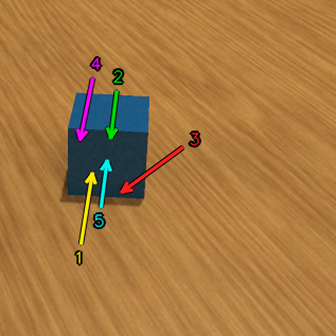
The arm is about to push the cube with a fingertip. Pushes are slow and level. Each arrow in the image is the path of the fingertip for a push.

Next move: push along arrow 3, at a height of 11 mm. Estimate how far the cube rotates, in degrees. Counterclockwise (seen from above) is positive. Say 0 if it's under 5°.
-30
